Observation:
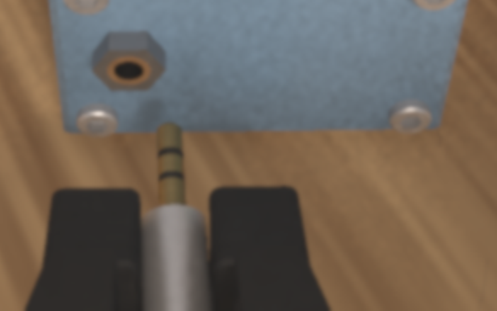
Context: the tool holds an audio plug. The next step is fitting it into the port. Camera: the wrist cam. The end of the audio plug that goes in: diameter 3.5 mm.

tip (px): (169, 127)
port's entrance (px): (128, 70)
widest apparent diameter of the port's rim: 31 px
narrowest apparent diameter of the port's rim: 19 px
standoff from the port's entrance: 7 mm
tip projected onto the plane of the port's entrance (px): (168, 84)
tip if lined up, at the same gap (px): (128, 113)

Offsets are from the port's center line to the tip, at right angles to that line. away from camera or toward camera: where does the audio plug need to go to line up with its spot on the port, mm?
toward camera, 3 mm

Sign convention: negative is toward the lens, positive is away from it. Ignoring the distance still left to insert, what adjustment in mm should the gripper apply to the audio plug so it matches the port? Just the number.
-3

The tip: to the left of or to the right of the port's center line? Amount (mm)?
6 mm right

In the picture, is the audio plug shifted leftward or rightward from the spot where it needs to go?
It's shifted rightward.

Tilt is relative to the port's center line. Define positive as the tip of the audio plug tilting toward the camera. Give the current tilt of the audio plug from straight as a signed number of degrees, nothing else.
2

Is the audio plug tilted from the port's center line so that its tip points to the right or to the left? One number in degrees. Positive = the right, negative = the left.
-2

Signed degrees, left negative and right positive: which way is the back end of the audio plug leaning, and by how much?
+2°
